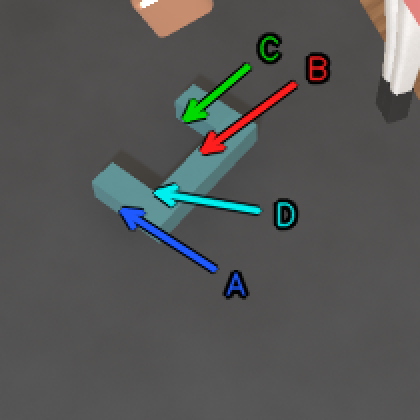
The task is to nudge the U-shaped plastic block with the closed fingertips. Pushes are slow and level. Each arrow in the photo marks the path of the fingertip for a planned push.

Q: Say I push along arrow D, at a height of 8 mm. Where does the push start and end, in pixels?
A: From [257, 210] to [157, 192]

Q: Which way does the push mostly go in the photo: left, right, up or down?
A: left

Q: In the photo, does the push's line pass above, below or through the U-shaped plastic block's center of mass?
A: Below it

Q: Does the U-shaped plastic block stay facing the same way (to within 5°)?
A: No.
